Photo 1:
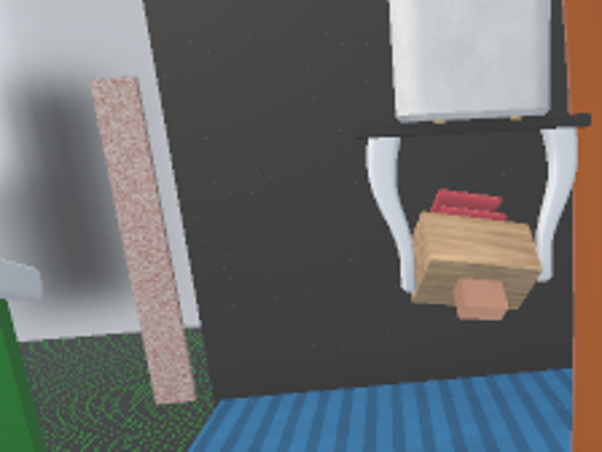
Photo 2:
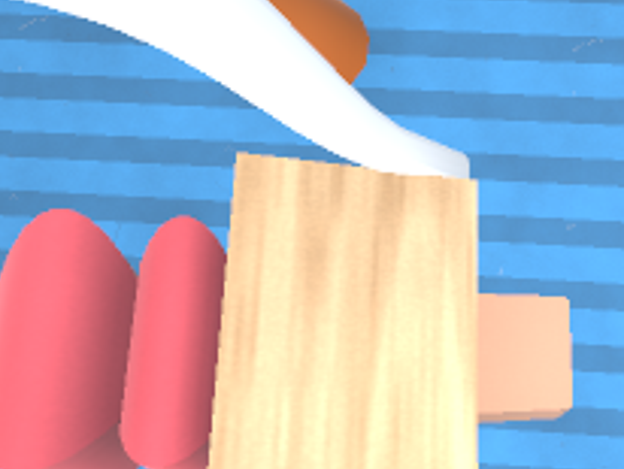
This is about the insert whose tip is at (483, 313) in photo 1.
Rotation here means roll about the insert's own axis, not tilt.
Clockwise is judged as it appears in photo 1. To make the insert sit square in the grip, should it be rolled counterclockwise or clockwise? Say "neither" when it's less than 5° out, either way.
counterclockwise
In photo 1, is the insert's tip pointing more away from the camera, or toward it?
toward
